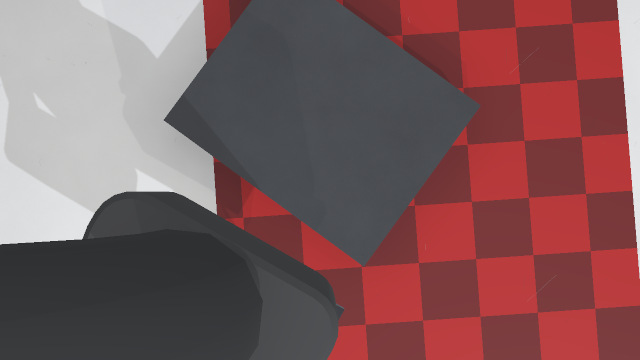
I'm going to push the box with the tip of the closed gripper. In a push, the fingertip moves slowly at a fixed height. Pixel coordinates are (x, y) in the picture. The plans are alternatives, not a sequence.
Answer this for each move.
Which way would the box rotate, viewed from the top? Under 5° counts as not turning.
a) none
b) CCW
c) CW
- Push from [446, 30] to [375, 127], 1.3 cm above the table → c
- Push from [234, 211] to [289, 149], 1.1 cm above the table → a
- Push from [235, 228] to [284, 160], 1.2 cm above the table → a
